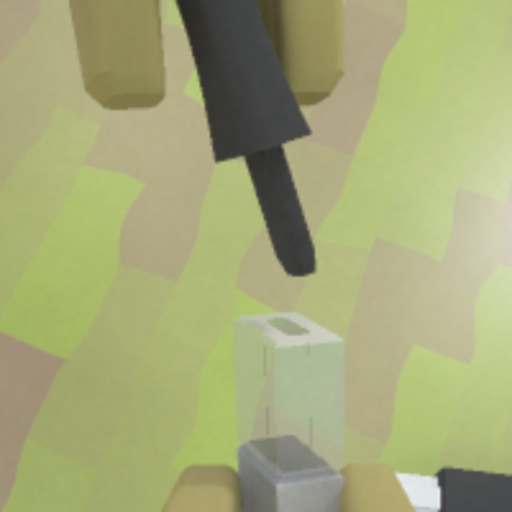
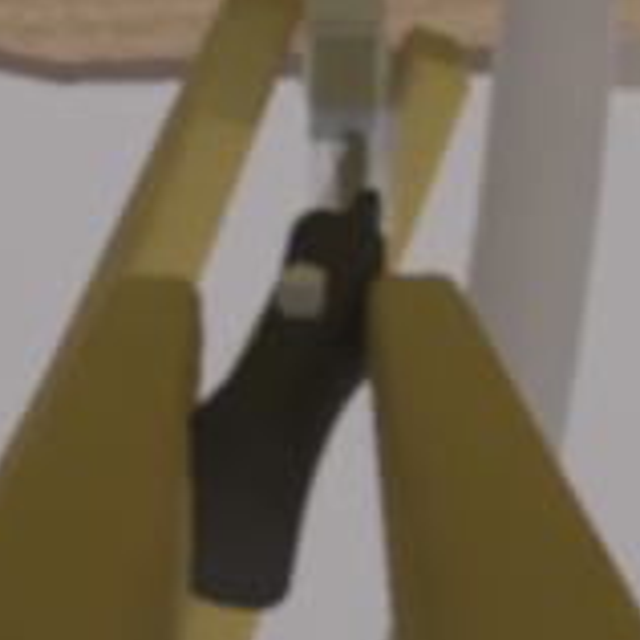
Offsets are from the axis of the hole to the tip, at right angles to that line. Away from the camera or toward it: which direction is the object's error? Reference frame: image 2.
Away from the camera.

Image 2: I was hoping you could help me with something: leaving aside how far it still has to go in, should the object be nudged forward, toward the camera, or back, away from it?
forward

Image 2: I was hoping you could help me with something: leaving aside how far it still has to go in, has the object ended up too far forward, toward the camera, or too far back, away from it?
back

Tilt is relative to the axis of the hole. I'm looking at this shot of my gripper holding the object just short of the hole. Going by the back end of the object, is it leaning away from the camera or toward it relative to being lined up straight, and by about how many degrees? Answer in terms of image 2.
Toward the camera, 9.6°

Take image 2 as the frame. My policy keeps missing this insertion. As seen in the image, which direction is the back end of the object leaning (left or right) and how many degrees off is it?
Left, 14.3 degrees

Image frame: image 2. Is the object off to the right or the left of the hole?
It's off to the right.
